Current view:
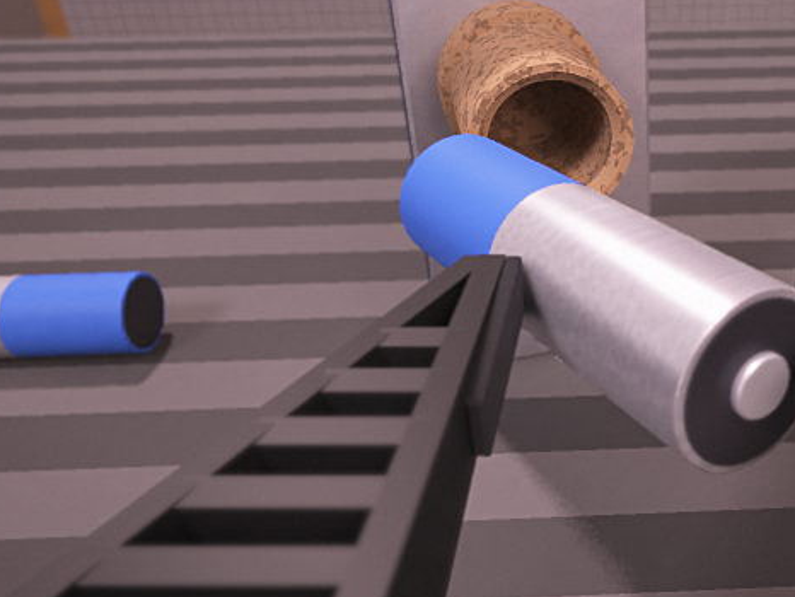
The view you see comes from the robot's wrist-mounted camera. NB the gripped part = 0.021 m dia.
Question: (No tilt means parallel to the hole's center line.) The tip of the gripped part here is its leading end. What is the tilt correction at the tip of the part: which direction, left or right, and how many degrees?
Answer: Right, 20°
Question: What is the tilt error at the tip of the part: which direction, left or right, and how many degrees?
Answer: Left, 20°
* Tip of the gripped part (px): (461, 197)
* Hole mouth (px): (553, 145)
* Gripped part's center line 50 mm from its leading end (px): (642, 311)
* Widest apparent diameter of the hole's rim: 128 px
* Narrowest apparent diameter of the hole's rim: 118 px
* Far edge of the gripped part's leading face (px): (483, 249)
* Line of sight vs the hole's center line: 23°
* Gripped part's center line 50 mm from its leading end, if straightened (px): (505, 372)
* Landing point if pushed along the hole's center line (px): (454, 169)
